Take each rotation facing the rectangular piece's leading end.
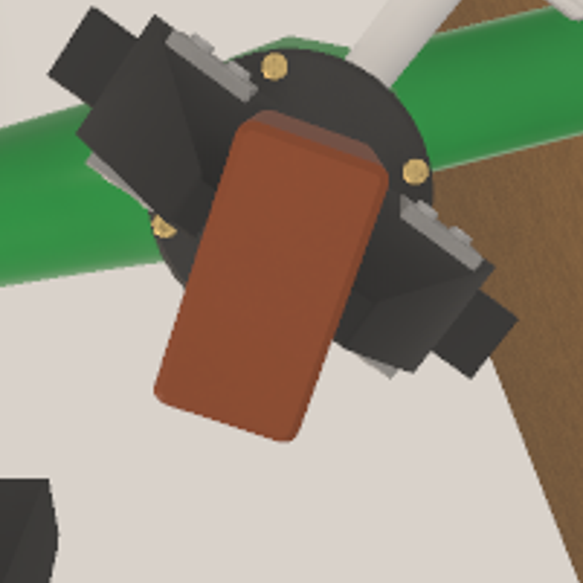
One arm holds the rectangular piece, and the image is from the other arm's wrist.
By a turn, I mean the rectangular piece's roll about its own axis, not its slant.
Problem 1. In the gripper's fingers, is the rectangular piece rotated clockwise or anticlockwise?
anticlockwise

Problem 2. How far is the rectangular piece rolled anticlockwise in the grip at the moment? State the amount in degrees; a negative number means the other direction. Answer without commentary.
+17

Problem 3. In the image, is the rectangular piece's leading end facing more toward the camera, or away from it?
toward
